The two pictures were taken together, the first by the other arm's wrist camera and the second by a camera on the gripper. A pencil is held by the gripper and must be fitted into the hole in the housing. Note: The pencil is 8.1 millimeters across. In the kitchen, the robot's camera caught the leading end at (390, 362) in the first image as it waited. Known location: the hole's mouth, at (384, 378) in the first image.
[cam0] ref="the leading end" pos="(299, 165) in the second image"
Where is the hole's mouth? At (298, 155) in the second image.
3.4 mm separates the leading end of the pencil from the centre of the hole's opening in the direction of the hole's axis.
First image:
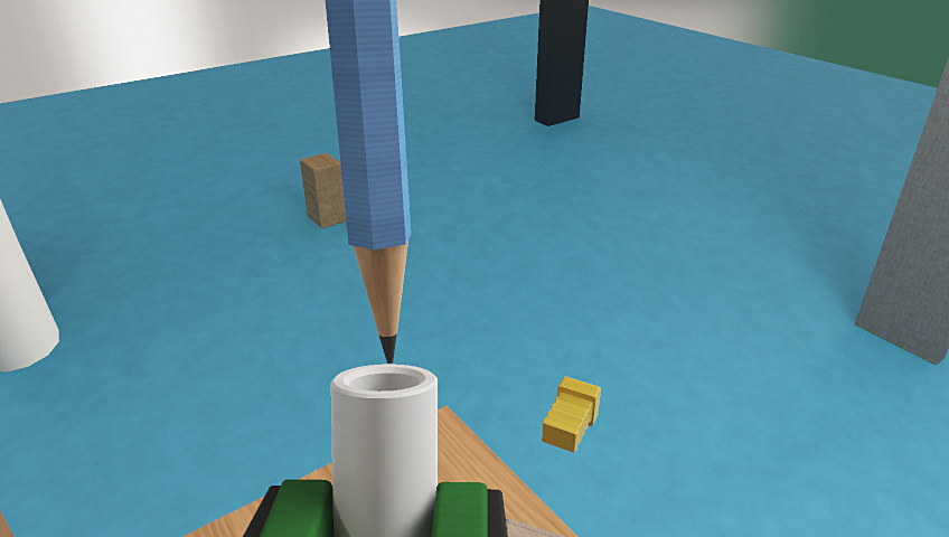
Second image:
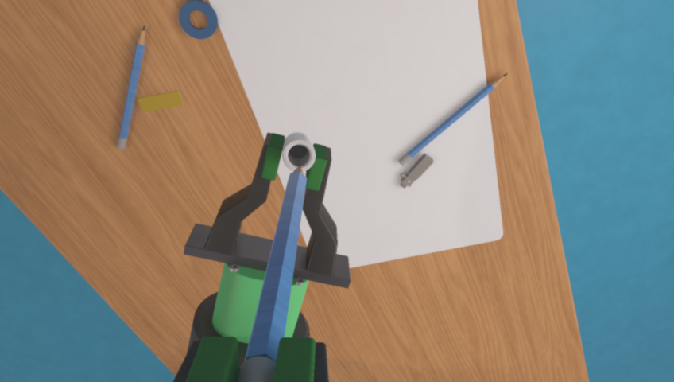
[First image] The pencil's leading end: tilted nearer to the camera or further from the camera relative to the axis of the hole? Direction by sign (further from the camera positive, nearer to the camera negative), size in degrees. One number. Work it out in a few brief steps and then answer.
If it were straight, the pencil would be seen about 74° from end-on
It's seen about 62° from end-on
Its tail end leans 74 - 62 = 12° nearer to the camera, so its leading end points further from the camera
Answer: 12
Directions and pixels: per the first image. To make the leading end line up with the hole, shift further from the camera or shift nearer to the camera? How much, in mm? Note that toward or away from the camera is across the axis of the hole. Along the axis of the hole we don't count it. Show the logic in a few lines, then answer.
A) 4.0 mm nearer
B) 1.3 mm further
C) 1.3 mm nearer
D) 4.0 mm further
Leading end at (390, 362), hole at (384, 378)
Gap along the axis ≈ 3.4 mm
Pushed straight in, it lands at (390, 387)
Its miss has a component of 9.0 px nearer to the camera
Scale that way ≈ 2.26 px/mm
Offset = 9.0 / 2.26 = 4.0 mm
Answer: D
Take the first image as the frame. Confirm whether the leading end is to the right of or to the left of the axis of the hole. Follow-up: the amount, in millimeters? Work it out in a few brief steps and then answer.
Leading end at (390, 362), hole at (384, 378)
Gap along the axis ≈ 3.4 mm
Pushed straight in, it lands at (390, 387)
Its miss has a component of 5.4 px to the right
Scale that way ≈ 7.45 px/mm
Offset = 5.4 / 7.45 = 0.7 mm
Answer: 0.7 mm right
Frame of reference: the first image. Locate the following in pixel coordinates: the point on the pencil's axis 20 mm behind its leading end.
(378, 216)
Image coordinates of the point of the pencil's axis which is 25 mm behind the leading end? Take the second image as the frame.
(295, 187)
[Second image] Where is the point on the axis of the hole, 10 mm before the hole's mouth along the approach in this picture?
(299, 158)
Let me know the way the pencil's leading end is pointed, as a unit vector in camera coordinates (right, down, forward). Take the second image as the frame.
[-0.01, -0.38, 0.93]
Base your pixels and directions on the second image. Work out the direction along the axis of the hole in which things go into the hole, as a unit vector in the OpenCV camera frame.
[-0.10, -0.19, 0.98]
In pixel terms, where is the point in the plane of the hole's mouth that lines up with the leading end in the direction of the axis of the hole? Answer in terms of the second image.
(299, 164)
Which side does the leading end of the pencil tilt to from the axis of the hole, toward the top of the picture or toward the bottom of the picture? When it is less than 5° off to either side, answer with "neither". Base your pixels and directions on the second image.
up
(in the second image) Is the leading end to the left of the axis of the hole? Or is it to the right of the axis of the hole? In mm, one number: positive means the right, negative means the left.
0.3
